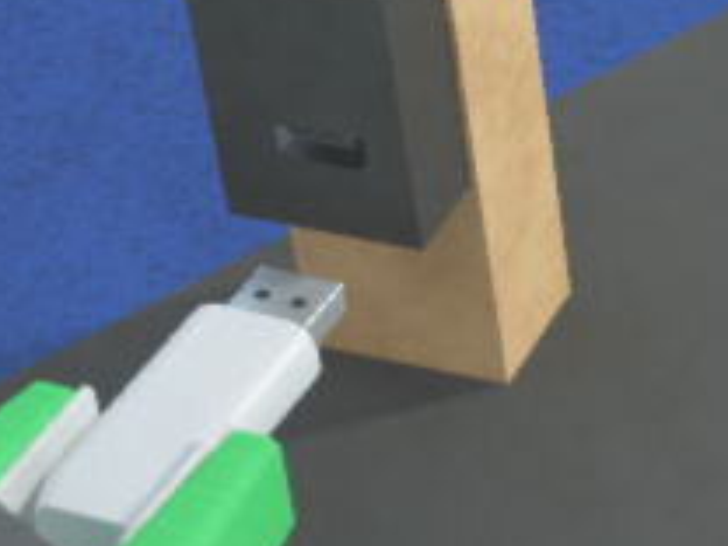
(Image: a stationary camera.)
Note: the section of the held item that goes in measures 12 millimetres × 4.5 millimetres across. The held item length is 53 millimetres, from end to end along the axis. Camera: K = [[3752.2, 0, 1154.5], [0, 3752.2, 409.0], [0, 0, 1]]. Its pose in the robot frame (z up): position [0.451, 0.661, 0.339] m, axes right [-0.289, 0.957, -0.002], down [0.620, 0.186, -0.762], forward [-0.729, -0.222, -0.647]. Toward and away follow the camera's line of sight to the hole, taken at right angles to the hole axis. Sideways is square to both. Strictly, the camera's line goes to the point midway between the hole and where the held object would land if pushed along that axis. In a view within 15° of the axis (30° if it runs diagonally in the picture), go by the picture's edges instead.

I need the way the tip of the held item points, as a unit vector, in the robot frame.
[-1.00, 0.04, -0.02]

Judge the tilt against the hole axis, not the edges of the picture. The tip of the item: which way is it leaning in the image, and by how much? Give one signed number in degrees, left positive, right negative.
-3°

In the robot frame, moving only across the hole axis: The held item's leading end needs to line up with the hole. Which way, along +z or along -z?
+z

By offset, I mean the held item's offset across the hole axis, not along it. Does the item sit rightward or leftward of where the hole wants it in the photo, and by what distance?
Rightward, 9.2 mm

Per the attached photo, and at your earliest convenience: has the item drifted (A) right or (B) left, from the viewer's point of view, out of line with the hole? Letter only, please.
A

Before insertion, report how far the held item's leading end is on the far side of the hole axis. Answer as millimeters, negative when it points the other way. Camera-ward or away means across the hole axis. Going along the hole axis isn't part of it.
12.9

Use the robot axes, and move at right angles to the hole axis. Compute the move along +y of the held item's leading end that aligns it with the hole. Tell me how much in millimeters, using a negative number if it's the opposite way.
0.2

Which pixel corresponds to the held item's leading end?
(304, 287)

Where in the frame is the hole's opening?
(321, 148)

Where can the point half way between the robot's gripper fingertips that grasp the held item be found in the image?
(167, 448)

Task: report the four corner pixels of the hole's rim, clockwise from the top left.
(274, 124), (362, 140), (367, 172), (280, 155)

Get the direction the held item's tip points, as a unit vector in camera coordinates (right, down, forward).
[0.33, -0.60, 0.73]

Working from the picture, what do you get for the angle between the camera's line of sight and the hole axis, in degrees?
46

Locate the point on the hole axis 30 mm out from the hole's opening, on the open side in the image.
(212, 285)

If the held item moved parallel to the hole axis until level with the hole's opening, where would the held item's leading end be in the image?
(337, 244)

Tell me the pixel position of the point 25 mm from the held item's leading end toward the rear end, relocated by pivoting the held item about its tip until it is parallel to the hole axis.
(214, 405)
